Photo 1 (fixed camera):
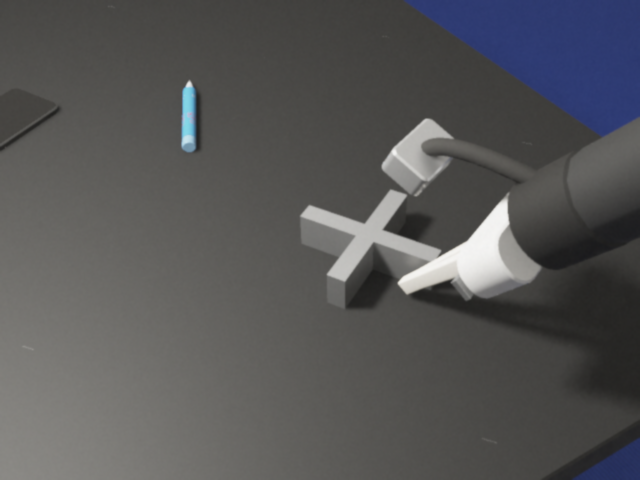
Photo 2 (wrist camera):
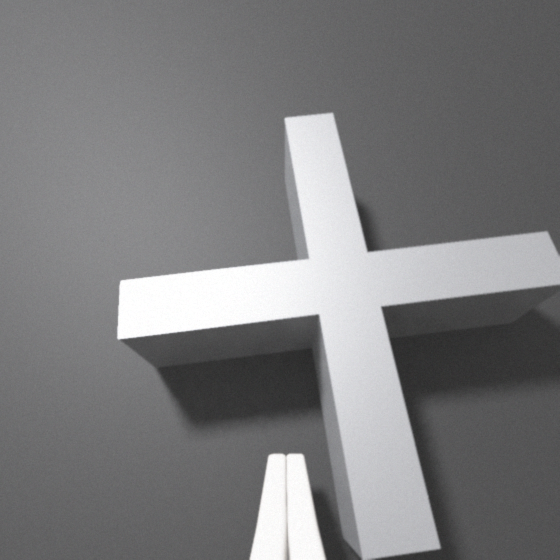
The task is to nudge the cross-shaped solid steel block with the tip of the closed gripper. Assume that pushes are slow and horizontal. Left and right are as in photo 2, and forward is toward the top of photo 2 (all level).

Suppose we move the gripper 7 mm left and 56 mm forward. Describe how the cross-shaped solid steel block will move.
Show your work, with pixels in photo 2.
The push goes from (286, 474) to (264, 297).
In photo 2, it goes mostly up.
The center of mass is at (337, 304). Projected to the push's height, it's at (335, 312).
The push's line passes left of the center of mass.
Pushing up, left of the center of mass, turns it clockwise.
Answer: It slides, and turns clockwise by about 15° (seen from above).

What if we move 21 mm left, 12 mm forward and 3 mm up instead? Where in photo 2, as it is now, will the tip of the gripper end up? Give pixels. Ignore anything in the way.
(216, 430)

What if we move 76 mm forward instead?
(285, 248)
